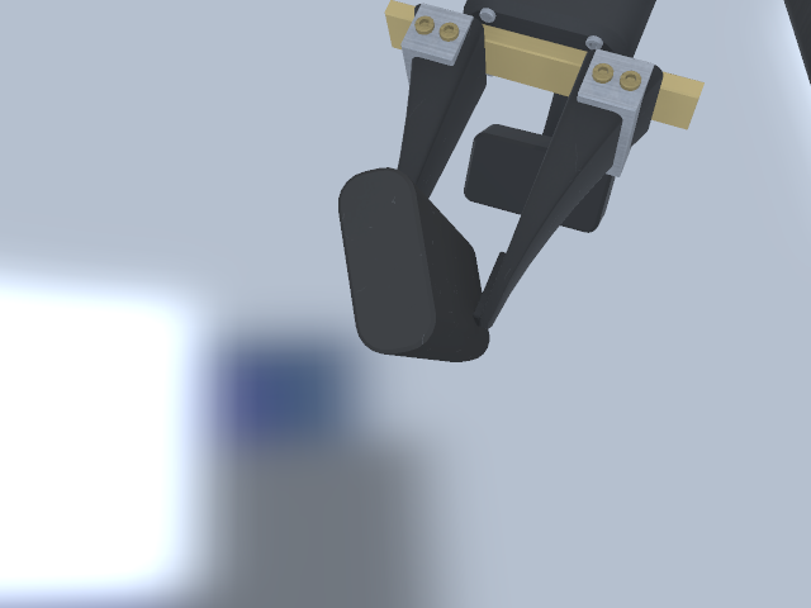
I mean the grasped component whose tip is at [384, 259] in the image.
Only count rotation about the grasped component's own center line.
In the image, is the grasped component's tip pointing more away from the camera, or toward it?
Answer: toward

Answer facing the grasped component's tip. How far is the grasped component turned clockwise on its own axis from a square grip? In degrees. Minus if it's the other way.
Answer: -30
